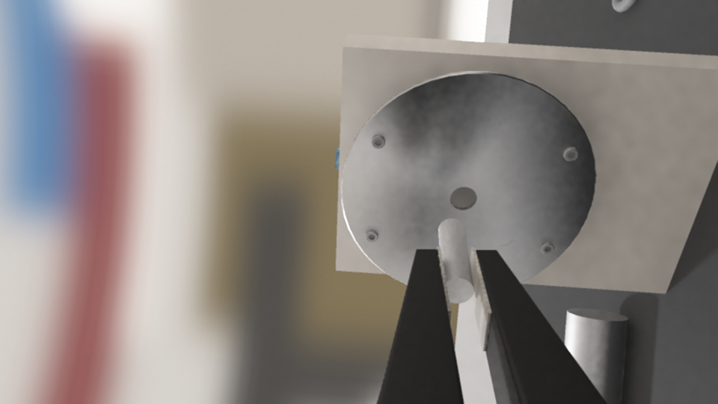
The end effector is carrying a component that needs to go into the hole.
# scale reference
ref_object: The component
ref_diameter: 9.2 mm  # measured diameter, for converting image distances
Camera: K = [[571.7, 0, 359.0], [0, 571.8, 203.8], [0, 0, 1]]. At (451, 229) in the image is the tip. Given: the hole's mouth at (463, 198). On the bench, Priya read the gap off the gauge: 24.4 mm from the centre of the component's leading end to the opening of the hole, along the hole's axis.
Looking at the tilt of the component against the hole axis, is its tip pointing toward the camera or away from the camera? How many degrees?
away, 1 degree
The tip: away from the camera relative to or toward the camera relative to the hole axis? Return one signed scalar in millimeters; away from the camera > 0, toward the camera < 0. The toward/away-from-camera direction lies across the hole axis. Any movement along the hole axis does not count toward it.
-2
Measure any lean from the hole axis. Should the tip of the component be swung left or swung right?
It should be swung left.
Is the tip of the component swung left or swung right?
It's swung right.
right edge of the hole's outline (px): (476, 196)
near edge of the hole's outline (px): (461, 187)
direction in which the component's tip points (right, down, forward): [0.09, -0.49, 0.87]
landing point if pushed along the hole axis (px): (446, 196)
